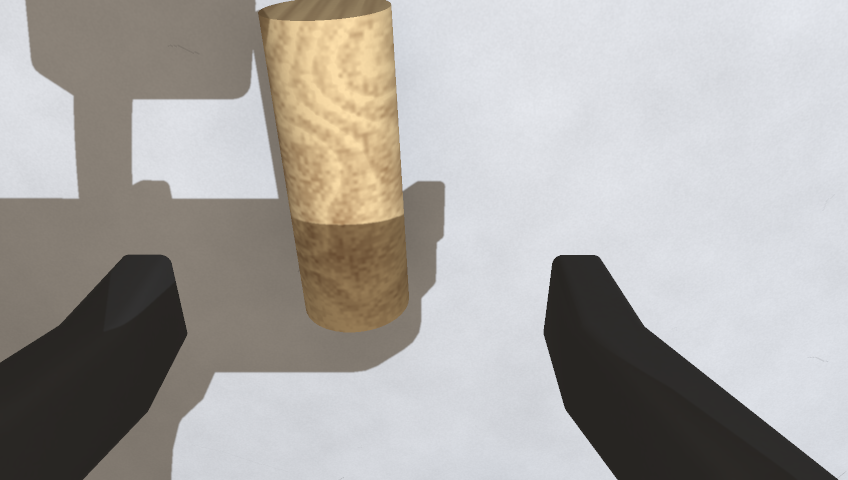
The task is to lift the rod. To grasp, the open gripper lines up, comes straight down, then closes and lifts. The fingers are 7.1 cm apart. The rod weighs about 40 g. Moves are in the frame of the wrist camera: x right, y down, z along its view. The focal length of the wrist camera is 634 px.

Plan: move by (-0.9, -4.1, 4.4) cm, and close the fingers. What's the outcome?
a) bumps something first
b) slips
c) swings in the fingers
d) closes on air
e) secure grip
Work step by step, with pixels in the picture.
Open fingertips: (208, 126) and (479, 127)
Their height above the table: 1.5 cm
Way in: clear.
The fingers overlap it by 1.6 cm from their tips.
Width at the pads: 3.1 cm
Once gripped, the pads press on it head-on.
Weight: about 40 g
Center of mass: (343, 171), 1.3 cm horizontally from the middle of where it's gripped
The pads can hold that.
Answer: e
